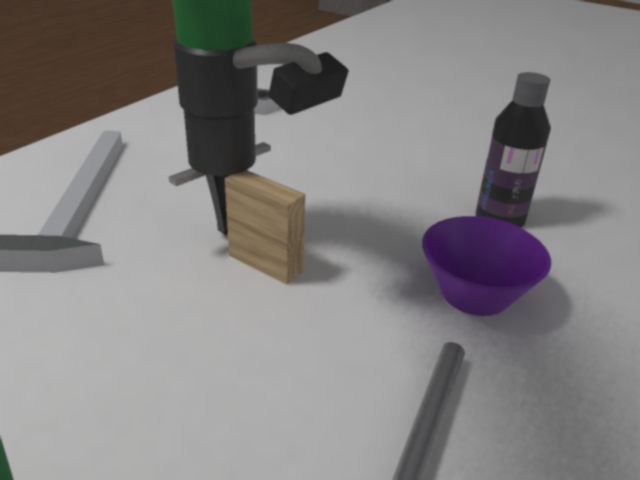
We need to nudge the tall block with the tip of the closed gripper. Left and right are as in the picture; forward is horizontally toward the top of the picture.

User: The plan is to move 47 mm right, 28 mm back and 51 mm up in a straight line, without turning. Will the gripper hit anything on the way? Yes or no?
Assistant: Yes
